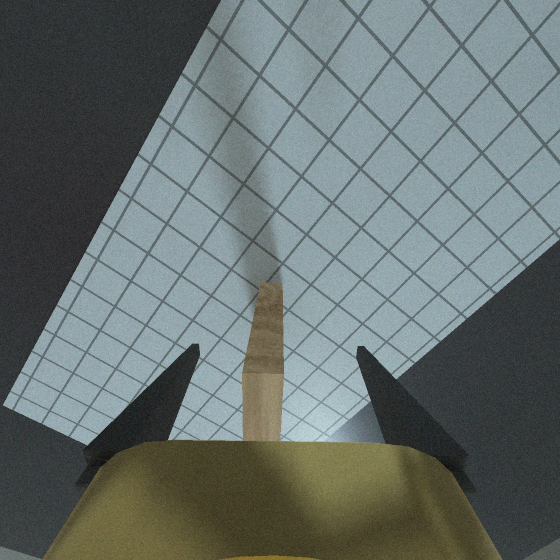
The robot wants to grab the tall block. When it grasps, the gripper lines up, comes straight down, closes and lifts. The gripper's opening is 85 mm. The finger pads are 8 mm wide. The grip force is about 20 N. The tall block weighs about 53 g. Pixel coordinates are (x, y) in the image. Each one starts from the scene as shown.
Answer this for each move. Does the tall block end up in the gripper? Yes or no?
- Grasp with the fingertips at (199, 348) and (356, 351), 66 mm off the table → Yes
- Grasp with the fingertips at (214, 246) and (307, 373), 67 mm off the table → No
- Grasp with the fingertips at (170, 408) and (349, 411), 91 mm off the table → Yes
